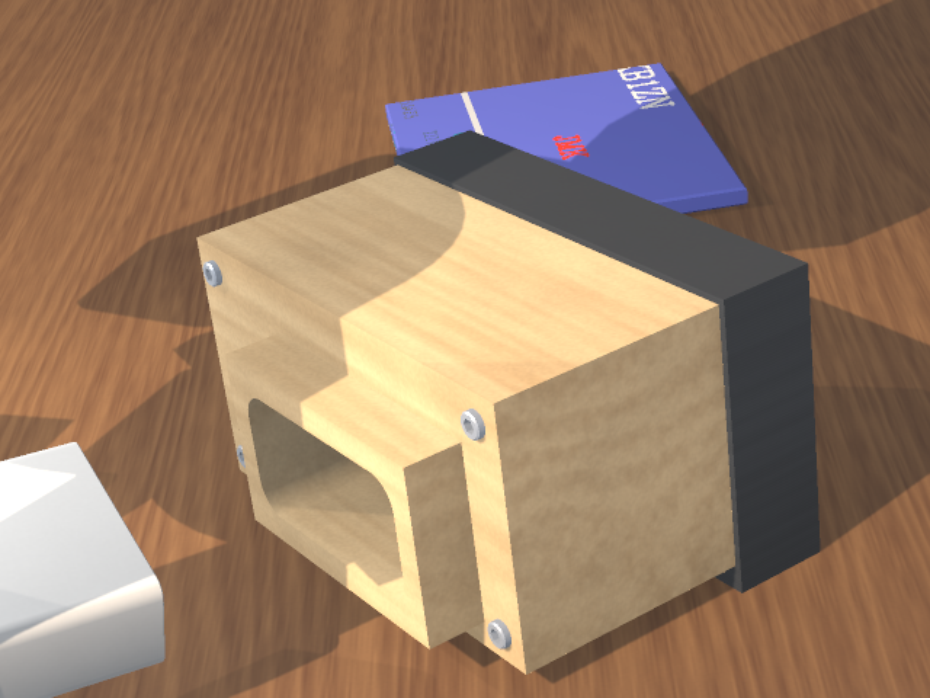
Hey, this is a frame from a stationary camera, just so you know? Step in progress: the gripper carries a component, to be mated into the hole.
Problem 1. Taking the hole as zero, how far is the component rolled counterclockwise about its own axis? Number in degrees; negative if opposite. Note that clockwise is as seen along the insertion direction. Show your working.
Across its tip, its midline runs from x=116, y=508 to x=120, y=587
Matched to the hole, that would run from x=112, y=501 to x=124, y=595
So it's rolled about 15° clockwise
Final answer: -15
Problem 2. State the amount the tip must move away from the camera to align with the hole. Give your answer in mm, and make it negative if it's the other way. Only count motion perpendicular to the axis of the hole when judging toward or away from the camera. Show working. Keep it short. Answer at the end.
Tip at x=118, y=548, hole at x=322, y=495
Gap along the axis ≈ 33.5 mm
Pushed straight in, it lands at x=291, y=473
Its miss has a component of 20.2 px farther from the camera
Scale that way ≈ 2.29 px/mm
Offset = 20.2 / 2.29 = 8.8 mm
Final answer: -8.8
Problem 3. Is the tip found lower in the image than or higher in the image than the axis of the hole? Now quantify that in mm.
5.6 mm higher
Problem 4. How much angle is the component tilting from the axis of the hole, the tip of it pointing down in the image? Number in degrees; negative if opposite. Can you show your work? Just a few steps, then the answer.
Tip at x=118, y=548
10 mm back along its center line: x=60, y=565
If it were straight, that would be at x=63, y=572
The difference has a component of 7.5 px up in the image
At about 6.14 px/mm, that's 7.5 / 6.14 = 1.2 mm
Its rear end leans asin(1.2 / 10) = 7° that way, so its tip points down in the image
Final answer: 7
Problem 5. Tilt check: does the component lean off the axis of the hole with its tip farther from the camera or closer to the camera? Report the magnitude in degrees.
3 deg closer
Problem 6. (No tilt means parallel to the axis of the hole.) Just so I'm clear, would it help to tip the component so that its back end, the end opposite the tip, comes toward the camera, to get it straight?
Yes
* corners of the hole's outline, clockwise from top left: x=243, y=389, x=389, y=484, x=407, y=610, x=264, y=505
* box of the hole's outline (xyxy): [243, 389, 407, 610]
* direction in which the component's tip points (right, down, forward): [0.88, -0.24, 0.42]
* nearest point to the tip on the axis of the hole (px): x=147, y=573
